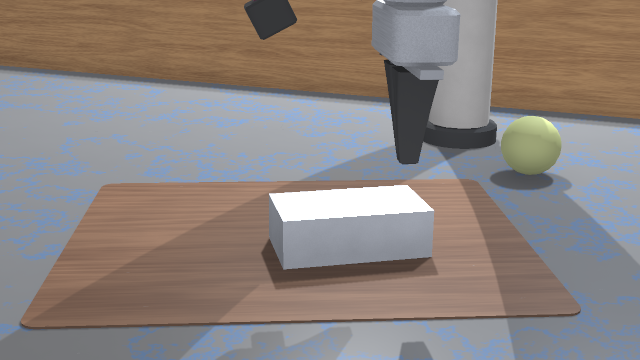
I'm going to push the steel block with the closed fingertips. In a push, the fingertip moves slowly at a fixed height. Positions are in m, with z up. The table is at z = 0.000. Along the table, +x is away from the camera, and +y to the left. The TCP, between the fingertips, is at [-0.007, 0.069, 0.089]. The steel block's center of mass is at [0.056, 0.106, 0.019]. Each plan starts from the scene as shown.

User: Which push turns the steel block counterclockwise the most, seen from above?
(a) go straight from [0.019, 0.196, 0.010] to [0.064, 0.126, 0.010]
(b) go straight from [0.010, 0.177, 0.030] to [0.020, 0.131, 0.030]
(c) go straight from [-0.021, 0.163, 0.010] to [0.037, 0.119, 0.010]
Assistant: (b)

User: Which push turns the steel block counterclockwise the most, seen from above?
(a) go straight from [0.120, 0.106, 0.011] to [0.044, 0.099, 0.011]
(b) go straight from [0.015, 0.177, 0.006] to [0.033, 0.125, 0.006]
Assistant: (b)

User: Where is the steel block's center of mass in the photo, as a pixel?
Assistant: [348, 224]

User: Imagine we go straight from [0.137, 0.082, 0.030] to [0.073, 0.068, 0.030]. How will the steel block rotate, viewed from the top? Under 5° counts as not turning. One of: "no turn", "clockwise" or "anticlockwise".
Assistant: clockwise

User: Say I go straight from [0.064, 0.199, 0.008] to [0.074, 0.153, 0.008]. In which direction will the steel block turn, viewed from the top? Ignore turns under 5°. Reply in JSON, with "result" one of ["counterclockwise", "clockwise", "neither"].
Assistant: {"result": "clockwise"}

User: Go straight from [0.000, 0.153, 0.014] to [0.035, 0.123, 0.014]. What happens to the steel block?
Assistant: It slides, and turns clockwise by about 15° (seen from above).

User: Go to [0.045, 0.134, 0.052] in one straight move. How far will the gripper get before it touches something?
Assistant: All the way

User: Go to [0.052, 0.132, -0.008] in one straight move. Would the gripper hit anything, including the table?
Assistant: Yes.
